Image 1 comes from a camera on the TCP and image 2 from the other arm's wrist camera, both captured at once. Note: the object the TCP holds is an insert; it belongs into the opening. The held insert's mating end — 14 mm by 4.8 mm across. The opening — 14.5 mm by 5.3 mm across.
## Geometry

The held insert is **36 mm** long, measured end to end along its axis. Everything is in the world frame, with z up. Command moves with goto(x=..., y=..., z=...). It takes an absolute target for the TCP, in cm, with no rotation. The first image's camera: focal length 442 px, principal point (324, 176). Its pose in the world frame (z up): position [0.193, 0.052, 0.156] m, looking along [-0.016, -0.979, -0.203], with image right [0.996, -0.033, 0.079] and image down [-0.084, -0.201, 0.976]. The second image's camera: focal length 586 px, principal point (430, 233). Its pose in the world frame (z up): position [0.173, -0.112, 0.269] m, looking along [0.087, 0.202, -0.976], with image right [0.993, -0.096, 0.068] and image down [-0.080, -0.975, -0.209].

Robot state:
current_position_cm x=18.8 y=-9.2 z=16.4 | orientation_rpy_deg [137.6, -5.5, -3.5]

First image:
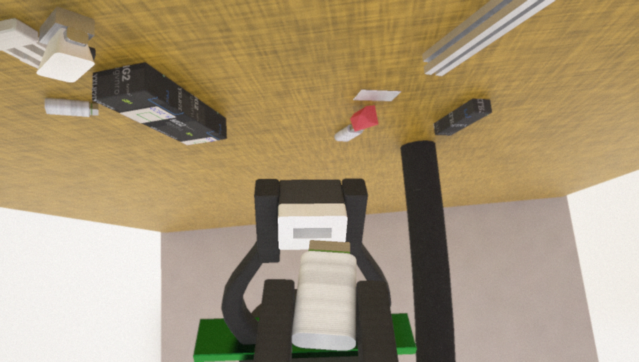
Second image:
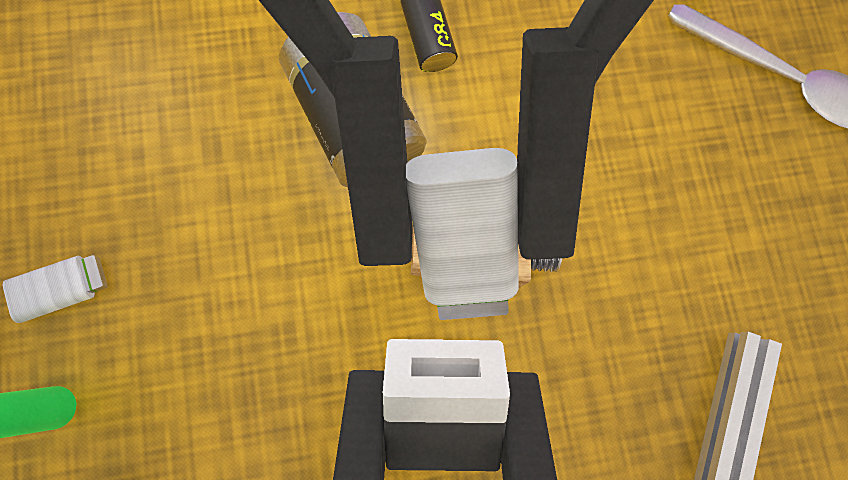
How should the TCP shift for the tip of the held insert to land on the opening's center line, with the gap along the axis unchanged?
goto(x=18.2, y=-9.5, z=16.7)

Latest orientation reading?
[137.6, -5.5, -3.5]
